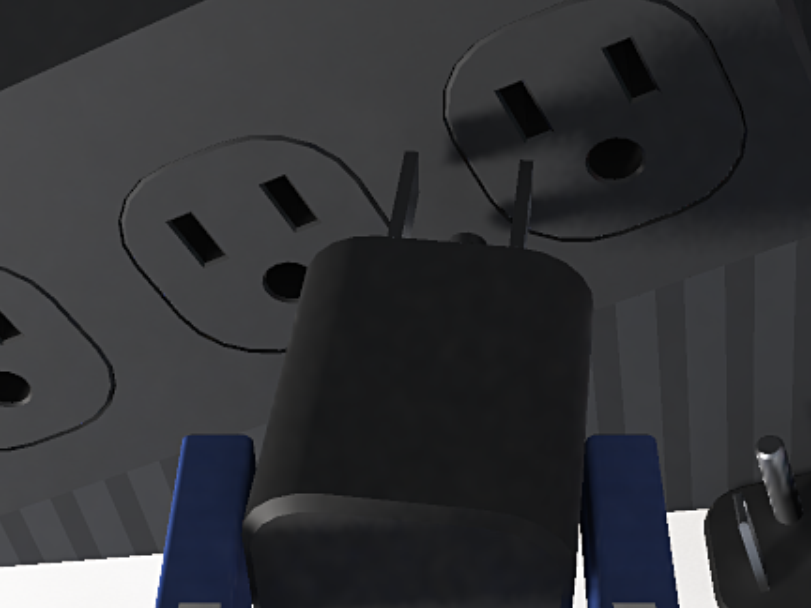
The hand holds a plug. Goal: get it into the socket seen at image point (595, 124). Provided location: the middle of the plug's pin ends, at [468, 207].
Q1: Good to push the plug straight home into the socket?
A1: Not yet. Tilt the plug's rear end 7 degrees right and 3 degrees closer to the camera, pivoting on its tip. Twist it 26 degrees counterclockwise, as seen from its rear end. Shift the plug 15 mm right and 8 mm closer to the camera. Then push it straight in.
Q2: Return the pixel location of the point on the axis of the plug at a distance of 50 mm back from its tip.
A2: [409, 590]
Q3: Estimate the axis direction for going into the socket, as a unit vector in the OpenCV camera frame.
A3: [0.00, -0.65, 0.76]
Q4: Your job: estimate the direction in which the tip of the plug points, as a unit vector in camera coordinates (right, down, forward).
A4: [0.12, -0.69, 0.72]
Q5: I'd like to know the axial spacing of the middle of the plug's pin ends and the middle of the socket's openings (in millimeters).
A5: 4 mm
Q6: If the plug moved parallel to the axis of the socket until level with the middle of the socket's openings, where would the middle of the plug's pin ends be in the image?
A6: [468, 186]
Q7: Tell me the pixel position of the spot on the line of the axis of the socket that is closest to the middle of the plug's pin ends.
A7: [598, 145]
